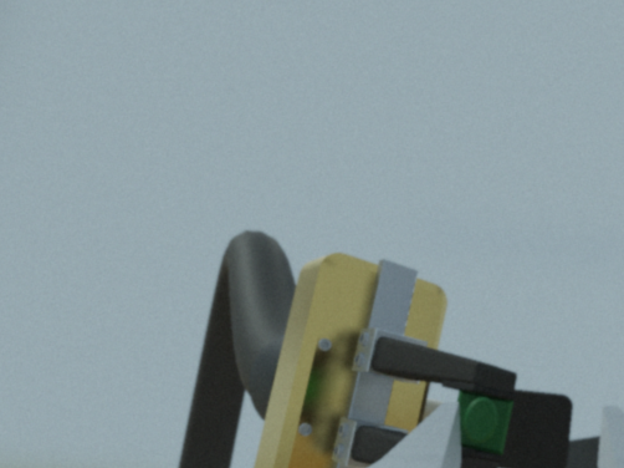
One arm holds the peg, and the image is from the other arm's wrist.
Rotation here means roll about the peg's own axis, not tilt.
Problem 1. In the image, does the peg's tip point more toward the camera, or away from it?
Toward
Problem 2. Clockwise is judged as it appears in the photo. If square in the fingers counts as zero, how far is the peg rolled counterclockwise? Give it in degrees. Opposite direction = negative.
0
